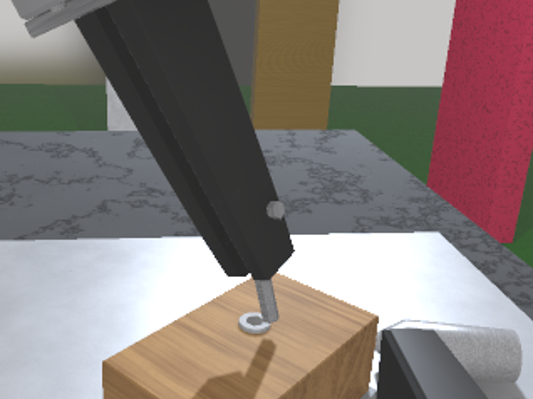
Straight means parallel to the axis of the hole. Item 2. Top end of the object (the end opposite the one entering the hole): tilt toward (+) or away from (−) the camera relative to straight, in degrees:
-11°
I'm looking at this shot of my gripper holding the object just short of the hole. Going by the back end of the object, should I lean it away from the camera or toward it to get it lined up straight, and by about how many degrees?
Toward the camera, 11°
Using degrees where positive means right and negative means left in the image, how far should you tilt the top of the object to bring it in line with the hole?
15°
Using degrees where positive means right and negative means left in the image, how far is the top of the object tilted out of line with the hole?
-15°
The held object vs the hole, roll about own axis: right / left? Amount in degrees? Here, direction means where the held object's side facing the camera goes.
Hard to tell from this view: somewhere between 10° left and 32° right. A closer look or another angle would help.
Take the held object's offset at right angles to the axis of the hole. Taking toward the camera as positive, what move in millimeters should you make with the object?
-4 mm
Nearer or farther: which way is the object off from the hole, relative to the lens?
Nearer
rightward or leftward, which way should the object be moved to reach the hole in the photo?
leftward
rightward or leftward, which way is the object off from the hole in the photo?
rightward
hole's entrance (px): (254, 320)
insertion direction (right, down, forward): [-0.03, 0.94, 0.33]
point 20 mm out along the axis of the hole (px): (257, 272)
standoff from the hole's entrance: 3 mm
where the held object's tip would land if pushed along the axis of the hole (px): (270, 328)
